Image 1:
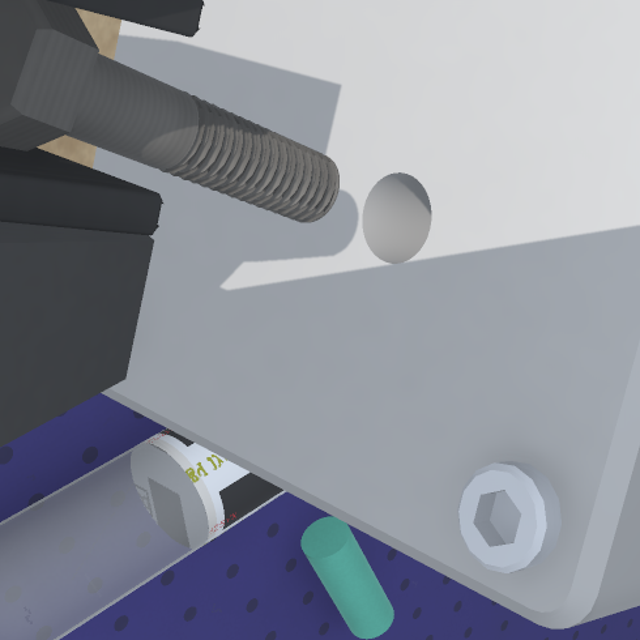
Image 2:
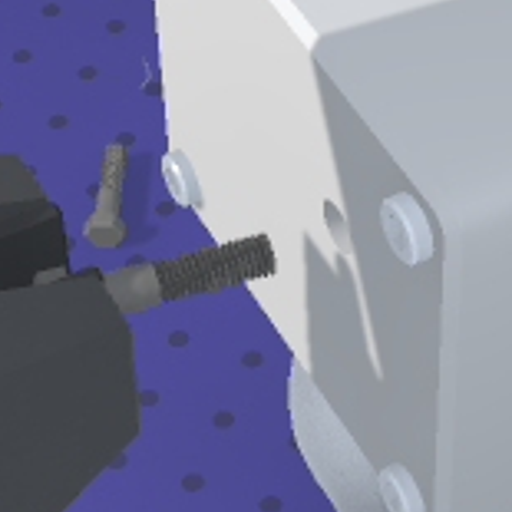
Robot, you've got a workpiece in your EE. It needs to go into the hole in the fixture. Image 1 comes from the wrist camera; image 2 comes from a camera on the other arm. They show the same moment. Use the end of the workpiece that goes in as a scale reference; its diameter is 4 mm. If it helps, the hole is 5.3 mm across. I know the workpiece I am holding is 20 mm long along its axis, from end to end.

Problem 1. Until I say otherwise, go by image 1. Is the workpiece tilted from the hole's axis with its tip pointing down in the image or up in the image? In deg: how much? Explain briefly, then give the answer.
Tip at (313, 188)
10 mm back along its center line: (176, 132)
If it were straight, that would be at (165, 166)
The difference has a component of 35.1 px up in the image
At about 21.13 px/mm, that's 35.1 / 21.13 = 1.7 mm
Its rear end leans asin(1.7 / 10) = 10° that way, so its tip points down in the image
Answer: 10 deg down

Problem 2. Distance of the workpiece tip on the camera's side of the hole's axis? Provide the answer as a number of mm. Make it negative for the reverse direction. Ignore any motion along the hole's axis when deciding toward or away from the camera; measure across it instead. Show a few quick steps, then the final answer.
Image 1: tip at (313, 188), hole at (396, 218)
Image 2: tip at (269, 253), hole at (337, 227)
Let g be the gap along the axis, d the offset away from image 1's camera, and s the offset downward in image 1
s ≈ -1.0 mm
In image 1 it looks 4.6 mm out along the axis: 0.66 g + 0.75 d + 0.01 s = 4.6
In image 2 it looks 6.3 mm out along the axis: 0.95 g + 0.22 d - 0.23 s = 6.3
Solving: g = 6.2 mm, d = 0.7 mm
Answer: -0.7

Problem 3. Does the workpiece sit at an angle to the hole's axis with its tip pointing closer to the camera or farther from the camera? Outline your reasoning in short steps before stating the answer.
If it were straight, the workpiece would be seen about 45° from end-on
It's seen about 44° from end-on
Its rear end leans 45 - 44 = 1° closer to the camera, so its tip points farther from the camera
Answer: farther

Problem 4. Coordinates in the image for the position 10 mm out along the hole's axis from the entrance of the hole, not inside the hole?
(269, 201)

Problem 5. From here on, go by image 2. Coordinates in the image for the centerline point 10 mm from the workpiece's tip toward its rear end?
(159, 282)

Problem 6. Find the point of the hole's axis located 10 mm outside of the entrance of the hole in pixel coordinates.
(235, 269)

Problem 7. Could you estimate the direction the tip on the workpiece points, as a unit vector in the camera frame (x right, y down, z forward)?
[0.94, -0.25, 0.22]

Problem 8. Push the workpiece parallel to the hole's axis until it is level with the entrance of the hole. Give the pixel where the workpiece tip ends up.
(332, 227)

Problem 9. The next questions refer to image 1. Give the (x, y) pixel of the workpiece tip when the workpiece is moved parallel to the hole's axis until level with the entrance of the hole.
(389, 200)

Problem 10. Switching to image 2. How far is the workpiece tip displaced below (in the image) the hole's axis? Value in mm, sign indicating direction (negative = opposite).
-0.2

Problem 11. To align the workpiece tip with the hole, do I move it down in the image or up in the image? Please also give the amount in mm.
0.2 mm down

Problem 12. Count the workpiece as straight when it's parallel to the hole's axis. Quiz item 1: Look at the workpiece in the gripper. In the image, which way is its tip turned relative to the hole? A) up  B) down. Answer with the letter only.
B
